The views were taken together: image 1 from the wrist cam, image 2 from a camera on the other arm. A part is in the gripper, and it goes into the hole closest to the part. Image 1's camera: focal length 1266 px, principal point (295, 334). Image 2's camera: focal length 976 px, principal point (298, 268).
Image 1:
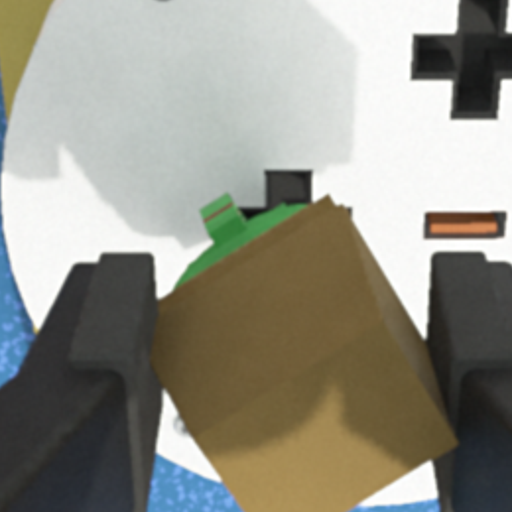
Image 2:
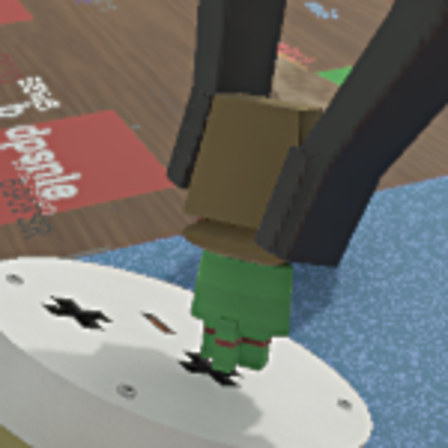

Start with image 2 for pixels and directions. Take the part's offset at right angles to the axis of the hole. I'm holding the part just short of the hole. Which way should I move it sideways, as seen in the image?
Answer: Left.
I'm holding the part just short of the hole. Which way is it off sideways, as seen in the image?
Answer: Right.
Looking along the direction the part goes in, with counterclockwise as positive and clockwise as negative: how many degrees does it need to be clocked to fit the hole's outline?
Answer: -29°
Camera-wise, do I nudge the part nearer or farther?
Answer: farther
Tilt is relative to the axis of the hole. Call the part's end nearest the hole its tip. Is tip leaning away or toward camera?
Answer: away
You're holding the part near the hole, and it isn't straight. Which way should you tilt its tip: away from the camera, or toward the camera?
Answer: toward
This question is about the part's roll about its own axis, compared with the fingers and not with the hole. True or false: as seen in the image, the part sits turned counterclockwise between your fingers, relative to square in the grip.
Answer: True
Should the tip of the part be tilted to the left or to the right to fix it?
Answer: The tip should be tilted to the left.
